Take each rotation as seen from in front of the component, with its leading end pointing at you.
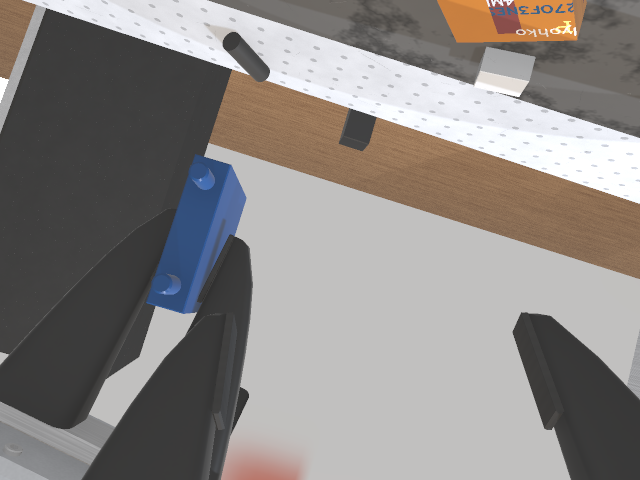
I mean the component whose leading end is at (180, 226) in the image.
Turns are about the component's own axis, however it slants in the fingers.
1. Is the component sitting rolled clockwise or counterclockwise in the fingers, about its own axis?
counterclockwise
